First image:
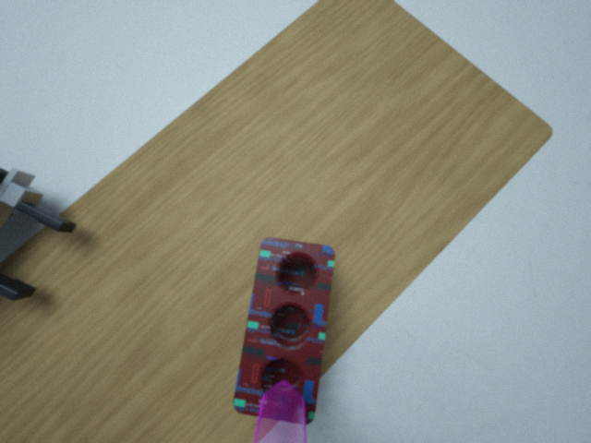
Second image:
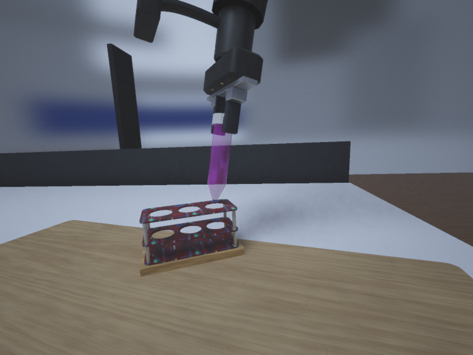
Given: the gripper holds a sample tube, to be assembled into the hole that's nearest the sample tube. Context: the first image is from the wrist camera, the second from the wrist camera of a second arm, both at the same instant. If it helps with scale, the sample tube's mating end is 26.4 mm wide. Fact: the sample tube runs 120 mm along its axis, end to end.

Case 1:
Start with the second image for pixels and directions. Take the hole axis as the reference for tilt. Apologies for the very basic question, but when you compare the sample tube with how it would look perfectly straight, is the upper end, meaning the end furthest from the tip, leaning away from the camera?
Yes
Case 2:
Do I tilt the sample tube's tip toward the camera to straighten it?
No.
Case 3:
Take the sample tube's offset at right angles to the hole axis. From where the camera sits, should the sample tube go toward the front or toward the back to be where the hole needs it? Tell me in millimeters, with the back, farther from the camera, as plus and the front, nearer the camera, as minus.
-2 mm
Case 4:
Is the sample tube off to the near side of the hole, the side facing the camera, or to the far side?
far
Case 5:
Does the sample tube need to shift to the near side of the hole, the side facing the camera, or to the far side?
near
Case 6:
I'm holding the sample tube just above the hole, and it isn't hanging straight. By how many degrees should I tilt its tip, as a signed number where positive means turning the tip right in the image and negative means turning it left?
10.0°
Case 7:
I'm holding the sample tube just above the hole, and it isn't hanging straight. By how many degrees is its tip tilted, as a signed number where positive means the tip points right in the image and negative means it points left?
-10.0°
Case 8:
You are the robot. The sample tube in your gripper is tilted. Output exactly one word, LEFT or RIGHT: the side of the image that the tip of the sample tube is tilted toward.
LEFT
